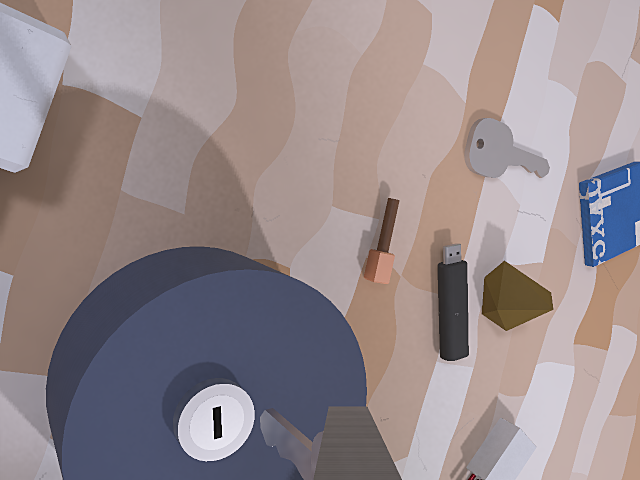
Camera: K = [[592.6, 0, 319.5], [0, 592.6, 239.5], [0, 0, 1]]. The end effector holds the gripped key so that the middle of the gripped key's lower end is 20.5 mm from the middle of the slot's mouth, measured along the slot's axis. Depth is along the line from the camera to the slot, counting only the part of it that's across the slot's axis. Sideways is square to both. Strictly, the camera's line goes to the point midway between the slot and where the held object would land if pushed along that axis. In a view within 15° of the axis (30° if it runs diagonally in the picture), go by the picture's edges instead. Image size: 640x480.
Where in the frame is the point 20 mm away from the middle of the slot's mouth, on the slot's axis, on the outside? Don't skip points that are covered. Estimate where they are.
(248,460)
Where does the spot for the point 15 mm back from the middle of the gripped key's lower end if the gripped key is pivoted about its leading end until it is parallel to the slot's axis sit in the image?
(295,452)
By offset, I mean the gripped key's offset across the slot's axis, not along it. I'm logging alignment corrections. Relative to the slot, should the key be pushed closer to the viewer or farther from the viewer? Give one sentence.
It should be pushed farther from the viewer.
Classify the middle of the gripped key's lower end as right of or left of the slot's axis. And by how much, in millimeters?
right, 7.8 mm
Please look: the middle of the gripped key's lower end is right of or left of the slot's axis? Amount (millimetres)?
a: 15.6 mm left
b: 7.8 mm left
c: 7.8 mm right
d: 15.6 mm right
c
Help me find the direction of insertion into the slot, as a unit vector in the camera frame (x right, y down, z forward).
[-0.49, -0.14, 0.86]
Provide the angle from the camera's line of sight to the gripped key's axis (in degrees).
33.0 degrees
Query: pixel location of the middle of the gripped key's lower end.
(264,421)
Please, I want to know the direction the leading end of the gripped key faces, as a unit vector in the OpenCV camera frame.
[-0.48, -0.11, 0.87]
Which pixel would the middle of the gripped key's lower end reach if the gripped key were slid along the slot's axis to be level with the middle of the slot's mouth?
(230,387)
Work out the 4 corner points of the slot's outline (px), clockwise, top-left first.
(212,407), (220,405), (222,437), (214,439)
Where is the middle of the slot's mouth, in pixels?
(217,422)
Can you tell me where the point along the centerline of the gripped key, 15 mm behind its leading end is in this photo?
(294,450)
